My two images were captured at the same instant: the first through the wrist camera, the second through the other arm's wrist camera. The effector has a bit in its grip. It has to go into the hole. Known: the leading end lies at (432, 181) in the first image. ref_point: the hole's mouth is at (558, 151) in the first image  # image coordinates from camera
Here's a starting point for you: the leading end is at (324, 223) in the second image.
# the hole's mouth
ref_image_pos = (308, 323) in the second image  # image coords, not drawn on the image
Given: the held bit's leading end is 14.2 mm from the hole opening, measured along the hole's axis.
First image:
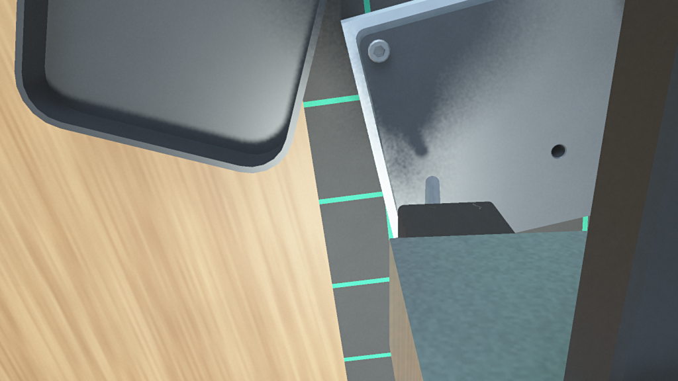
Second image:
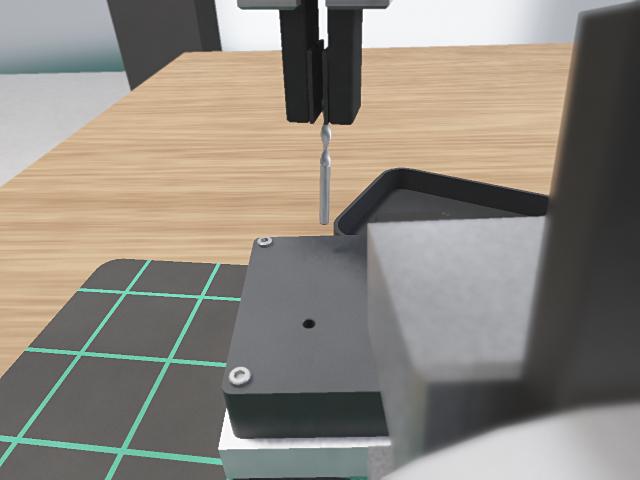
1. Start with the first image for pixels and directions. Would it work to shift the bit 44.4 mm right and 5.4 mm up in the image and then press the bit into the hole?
Not yet. Tilt the bit's tail end 10° right, pivoting on its leading end. Then make that move, and guide it straight in.
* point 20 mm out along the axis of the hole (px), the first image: (586, 171)
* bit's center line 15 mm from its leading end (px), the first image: (432, 200)
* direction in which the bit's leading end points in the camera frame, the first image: [0.17, -0.37, 0.91]
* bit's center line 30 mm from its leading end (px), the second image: (325, 152)
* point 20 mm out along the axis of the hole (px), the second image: (306, 279)
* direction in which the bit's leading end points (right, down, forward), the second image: [-0.02, 0.91, 0.41]
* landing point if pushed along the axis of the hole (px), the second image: (324, 250)
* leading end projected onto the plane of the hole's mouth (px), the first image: (424, 167)
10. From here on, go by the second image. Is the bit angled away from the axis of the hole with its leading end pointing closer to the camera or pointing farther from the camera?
closer
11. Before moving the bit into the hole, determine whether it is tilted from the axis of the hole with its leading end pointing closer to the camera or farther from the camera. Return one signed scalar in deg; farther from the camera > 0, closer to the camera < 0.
-10
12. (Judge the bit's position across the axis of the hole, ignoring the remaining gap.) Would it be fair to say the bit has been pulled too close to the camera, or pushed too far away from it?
pushed
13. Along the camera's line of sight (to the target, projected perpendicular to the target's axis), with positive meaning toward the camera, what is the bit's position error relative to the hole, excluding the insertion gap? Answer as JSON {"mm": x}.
{"mm": -44.1}
